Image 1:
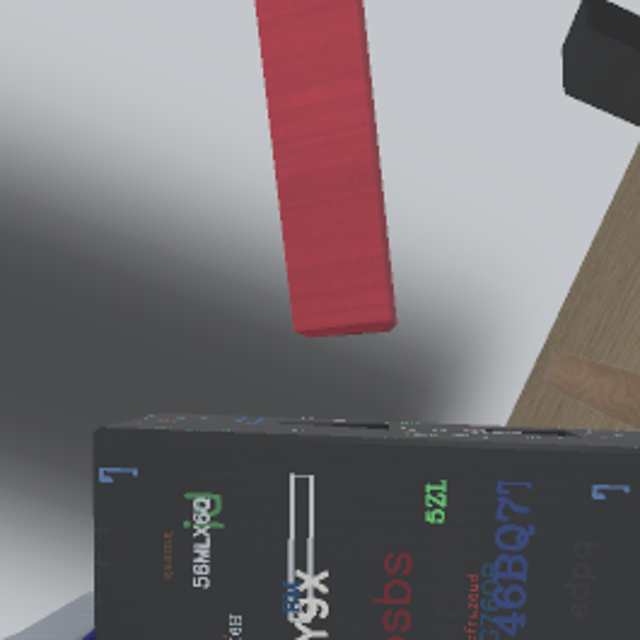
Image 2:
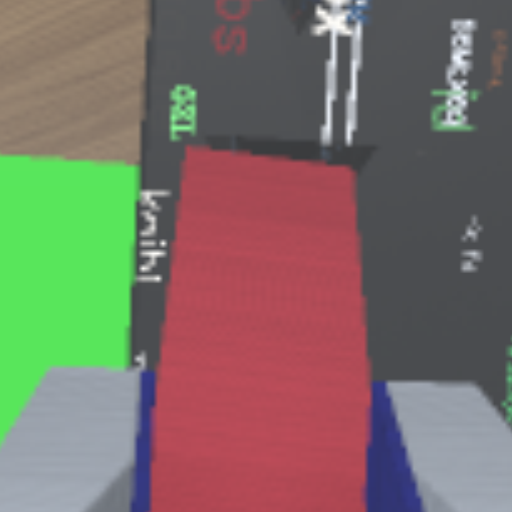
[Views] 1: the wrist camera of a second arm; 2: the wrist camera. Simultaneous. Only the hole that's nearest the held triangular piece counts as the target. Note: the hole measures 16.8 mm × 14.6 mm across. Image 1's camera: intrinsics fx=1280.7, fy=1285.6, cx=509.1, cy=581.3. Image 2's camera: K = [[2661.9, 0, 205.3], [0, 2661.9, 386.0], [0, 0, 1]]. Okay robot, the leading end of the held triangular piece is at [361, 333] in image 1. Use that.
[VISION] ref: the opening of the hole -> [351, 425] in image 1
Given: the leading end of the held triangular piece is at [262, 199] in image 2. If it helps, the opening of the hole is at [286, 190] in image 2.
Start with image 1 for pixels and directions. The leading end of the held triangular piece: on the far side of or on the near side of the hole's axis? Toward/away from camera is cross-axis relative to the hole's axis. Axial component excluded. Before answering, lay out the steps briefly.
Tip at [361, 333], hole at [351, 425]
Gap along the axis ≈ 11.8 mm
Pushed straight in, it lands at [359, 424]
Its miss has a component of 0.9 px to the far side
Scale that way ≈ 0.38 px/mm
Offset = 0.9 / 0.38 = 2.4 mm
Answer: far side

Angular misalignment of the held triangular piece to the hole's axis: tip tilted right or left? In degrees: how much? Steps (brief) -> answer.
Tip at [361, 333]
30 mm back along its center line: [335, 92]
If it were straight, that would be at [367, 91]
The difference has a component of 32.1 px left
At about 7.97 px/mm, that's 32.1 / 7.97 = 4.0 mm
Its back end leans asin(4.0 / 30) = 8° that way, so its tip points right
Answer: 8° right

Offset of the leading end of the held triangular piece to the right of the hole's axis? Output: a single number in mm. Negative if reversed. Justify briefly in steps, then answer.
Tip at [361, 333], hole at [351, 425]
Gap along the axis ≈ 11.8 mm
Pushed straight in, it lands at [359, 424]
Its miss has a component of 8.0 px right
Scale that way ≈ 7.68 px/mm
Offset = 8.0 / 7.68 = 1.0 mm
Answer: 1.0
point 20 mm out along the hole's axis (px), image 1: [354, 266]
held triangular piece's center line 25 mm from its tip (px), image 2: [260, 290]
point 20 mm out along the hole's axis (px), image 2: [291, 228]
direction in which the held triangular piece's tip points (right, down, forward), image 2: [0.03, -0.37, 0.93]
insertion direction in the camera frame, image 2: [0.01, -0.24, 0.97]
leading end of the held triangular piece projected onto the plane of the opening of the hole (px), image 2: [261, 178]

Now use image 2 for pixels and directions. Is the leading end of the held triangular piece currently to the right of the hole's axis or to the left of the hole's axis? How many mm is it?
2.4 mm left

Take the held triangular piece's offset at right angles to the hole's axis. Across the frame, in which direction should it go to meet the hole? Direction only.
right
